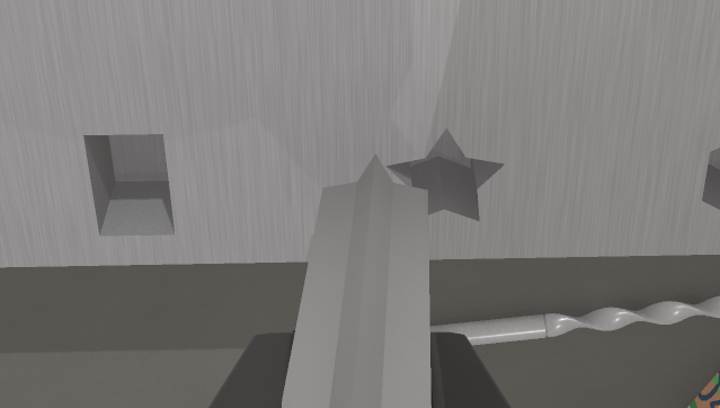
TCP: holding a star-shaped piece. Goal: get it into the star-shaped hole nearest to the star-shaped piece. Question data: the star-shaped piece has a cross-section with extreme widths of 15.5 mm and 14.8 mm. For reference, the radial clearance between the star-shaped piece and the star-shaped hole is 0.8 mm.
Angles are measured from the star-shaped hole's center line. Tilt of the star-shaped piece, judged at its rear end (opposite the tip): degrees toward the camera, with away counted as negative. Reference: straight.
11°
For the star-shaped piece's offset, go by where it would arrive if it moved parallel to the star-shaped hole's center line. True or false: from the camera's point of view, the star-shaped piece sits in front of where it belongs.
True
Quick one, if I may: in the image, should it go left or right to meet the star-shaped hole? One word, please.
right
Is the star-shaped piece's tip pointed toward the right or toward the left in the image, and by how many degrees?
Toward the right, 2°
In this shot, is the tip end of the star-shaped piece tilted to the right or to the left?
It's tilted to the right.
